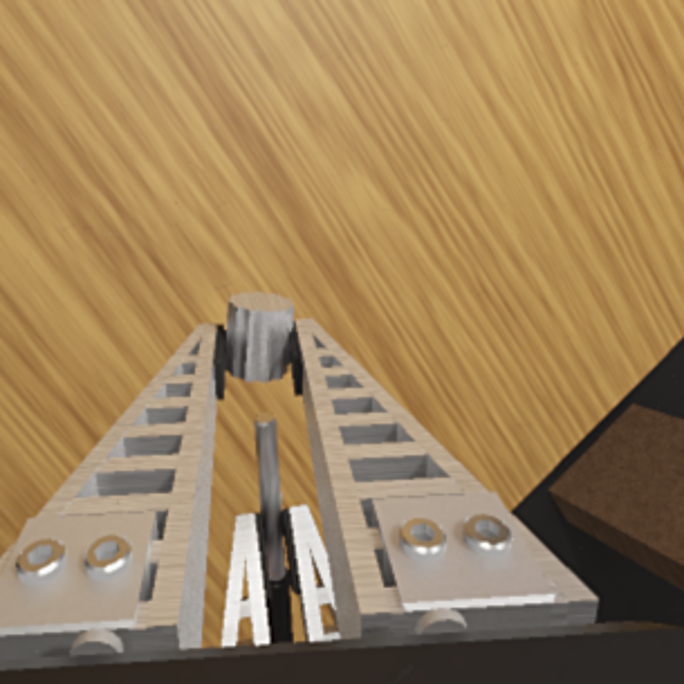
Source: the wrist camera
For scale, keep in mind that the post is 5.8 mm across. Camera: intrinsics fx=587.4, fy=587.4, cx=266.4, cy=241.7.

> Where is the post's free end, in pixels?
[264, 417]
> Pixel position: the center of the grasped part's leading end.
[255, 368]
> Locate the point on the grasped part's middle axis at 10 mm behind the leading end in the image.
[258, 331]
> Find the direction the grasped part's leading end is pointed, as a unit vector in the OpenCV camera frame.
[-0.08, 0.98, 0.19]
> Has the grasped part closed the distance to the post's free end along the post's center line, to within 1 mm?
No
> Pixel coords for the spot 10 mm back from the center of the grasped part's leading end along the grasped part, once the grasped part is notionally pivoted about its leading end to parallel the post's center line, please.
[253, 332]
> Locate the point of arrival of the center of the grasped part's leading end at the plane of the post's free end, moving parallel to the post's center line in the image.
[259, 412]
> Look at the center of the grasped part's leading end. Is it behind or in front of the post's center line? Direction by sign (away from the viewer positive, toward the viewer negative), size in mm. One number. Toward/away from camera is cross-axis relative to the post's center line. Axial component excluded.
2.5
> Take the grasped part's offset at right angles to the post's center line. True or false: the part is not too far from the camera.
False
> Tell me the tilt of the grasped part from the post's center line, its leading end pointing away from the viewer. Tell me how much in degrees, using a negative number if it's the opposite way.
-6
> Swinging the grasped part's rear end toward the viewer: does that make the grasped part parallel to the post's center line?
Yes
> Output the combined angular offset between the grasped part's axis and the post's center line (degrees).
10
